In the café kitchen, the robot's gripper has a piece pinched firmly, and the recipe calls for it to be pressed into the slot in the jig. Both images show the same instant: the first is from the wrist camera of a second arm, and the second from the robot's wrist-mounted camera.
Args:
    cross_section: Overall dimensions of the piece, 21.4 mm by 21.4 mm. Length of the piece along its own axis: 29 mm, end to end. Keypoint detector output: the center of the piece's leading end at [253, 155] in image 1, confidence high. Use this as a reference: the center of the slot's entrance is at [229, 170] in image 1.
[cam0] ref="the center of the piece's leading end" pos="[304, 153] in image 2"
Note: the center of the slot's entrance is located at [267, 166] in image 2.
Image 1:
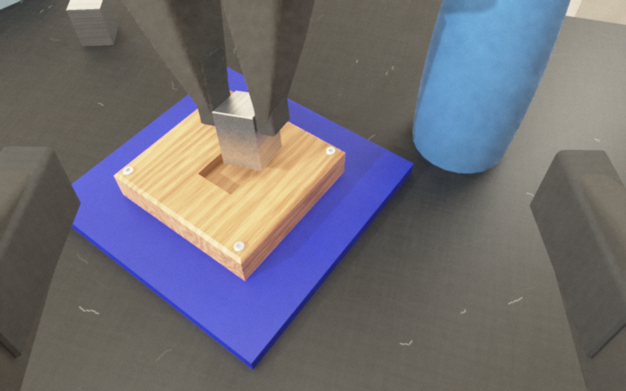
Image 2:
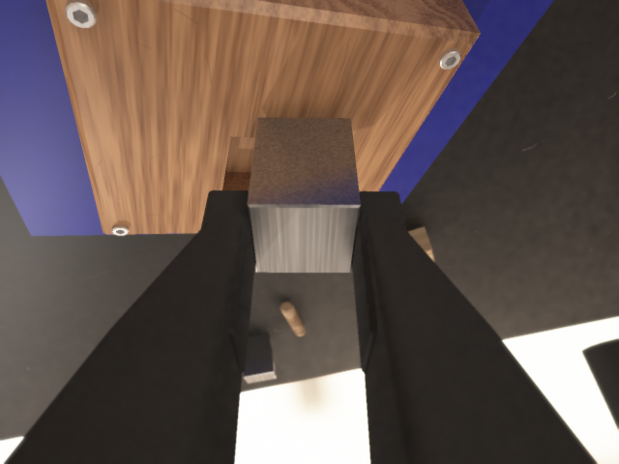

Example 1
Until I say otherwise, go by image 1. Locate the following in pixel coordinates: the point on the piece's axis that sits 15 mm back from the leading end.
[248, 129]

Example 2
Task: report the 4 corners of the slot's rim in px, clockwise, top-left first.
[197, 173], [227, 146], [260, 166], [230, 194]

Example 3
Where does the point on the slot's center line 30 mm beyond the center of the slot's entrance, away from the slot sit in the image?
[220, 127]

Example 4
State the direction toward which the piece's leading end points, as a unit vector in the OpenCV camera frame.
[0.08, 0.78, 0.63]

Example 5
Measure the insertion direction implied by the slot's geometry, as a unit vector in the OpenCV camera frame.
[0.00, 0.60, 0.80]

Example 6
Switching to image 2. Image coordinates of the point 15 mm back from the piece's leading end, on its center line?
[304, 195]

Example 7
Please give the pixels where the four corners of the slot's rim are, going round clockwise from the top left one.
[230, 136], [317, 140], [297, 191], [222, 190]

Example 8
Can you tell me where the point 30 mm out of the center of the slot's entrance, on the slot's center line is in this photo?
[283, 265]

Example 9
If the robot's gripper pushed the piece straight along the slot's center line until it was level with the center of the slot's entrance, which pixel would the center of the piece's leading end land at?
[301, 139]

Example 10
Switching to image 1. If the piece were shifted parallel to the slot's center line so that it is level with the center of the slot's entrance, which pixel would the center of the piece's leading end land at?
[254, 162]

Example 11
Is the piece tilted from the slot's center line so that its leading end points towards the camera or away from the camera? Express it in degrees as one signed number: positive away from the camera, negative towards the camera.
-15

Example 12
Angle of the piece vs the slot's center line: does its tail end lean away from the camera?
yes

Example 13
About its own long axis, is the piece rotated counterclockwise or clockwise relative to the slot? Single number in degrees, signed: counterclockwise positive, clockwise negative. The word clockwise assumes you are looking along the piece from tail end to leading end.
13

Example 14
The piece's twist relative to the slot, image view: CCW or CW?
CCW

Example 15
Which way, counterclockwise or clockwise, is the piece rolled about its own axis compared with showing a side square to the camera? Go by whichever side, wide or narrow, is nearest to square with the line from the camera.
clockwise

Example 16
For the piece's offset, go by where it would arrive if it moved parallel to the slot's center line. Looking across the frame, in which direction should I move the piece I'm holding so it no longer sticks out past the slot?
To the left.

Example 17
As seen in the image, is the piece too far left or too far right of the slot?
Too far right

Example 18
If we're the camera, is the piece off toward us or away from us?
away from us

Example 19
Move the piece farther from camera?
No

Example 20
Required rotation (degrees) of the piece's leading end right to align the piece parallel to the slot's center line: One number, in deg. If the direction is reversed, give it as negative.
-1

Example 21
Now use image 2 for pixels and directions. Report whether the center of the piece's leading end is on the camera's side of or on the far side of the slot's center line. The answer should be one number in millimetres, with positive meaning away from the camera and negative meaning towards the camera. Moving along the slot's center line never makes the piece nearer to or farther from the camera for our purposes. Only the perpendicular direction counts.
-8.6

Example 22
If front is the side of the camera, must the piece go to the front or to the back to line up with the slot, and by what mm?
To the back, 8.6 mm.
